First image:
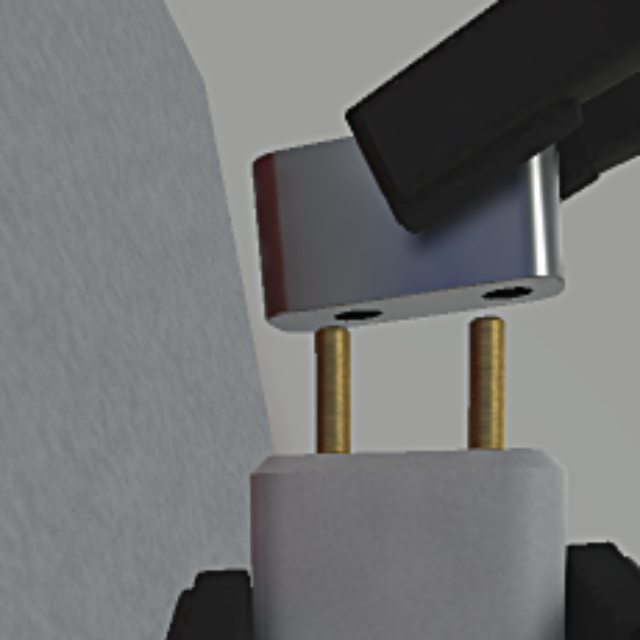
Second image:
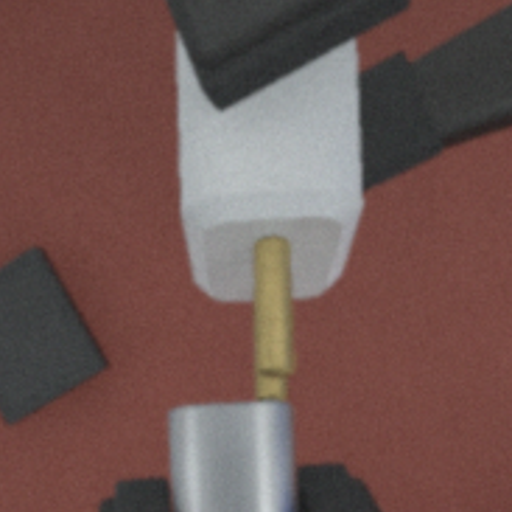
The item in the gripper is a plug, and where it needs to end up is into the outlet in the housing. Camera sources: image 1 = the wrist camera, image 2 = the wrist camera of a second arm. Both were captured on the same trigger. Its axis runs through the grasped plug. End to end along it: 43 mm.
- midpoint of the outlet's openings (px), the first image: [431, 304]
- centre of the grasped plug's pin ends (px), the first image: [408, 323]
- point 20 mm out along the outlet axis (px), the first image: [442, 464]
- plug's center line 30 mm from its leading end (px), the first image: [408, 571]
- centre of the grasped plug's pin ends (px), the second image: [274, 389]
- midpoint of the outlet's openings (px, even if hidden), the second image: [233, 414]
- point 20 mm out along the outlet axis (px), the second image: [225, 251]
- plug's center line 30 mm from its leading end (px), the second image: [266, 154]
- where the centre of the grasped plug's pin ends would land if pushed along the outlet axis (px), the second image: [275, 413]
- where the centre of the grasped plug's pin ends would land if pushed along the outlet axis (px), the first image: [406, 298]
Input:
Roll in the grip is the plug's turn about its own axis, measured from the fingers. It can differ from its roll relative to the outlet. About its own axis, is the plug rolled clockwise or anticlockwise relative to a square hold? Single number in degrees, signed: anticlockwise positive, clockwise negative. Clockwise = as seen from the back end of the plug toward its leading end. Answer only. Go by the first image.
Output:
15
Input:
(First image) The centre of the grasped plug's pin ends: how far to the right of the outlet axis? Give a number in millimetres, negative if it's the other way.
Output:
-3.0
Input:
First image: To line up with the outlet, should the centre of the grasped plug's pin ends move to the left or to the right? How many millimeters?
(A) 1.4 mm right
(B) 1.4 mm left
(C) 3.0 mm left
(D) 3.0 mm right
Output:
D
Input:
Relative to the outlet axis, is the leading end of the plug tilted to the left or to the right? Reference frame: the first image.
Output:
right
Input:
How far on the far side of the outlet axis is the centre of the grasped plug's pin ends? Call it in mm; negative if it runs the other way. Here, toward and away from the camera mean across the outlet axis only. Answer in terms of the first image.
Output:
-4.9
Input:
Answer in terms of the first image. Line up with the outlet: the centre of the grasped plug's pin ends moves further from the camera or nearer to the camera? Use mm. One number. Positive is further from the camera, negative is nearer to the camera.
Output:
4.9
